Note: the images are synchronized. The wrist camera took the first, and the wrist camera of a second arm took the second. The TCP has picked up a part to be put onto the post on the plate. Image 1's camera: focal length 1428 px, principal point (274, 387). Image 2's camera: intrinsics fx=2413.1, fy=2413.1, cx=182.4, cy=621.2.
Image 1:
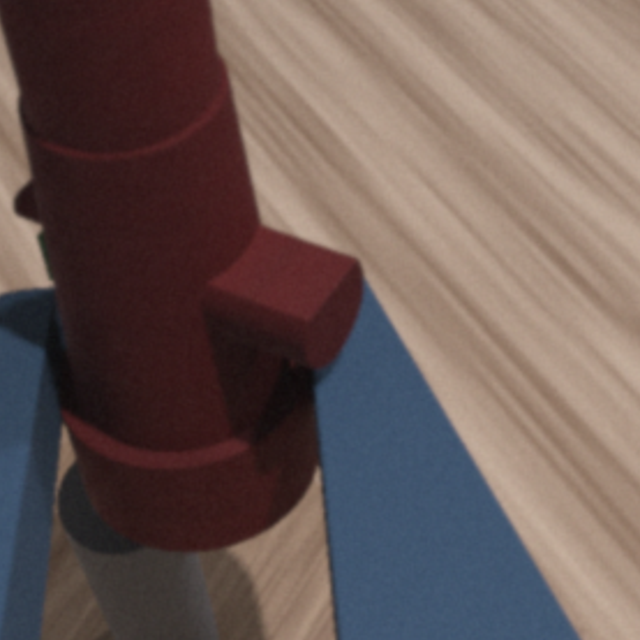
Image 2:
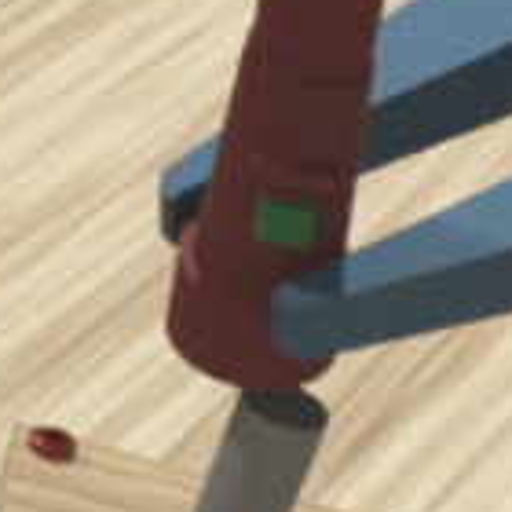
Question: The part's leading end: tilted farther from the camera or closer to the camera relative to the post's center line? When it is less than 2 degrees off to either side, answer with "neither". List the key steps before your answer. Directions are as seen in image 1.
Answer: Leading end at (201, 455)
30 mm back along its center line: (145, 195)
If it were straight, that would be at (159, 265)
The difference has a component of 78.0 px farther from the camera
At about 11.56 px/mm, that's 78.0 / 11.56 = 6.7 mm
Its back end leans asin(6.7 / 30) = 13° that way, so its leading end points closer to the camera
Final answer: closer
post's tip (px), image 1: (118, 496)
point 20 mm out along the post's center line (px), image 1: (80, 389)
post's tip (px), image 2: (285, 404)
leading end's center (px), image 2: (251, 336)
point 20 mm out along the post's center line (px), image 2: (343, 259)
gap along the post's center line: 4.4 mm
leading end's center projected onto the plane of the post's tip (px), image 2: (239, 367)
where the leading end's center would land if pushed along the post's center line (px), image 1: (206, 477)

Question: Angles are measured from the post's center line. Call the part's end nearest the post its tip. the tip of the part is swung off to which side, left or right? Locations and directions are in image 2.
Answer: right
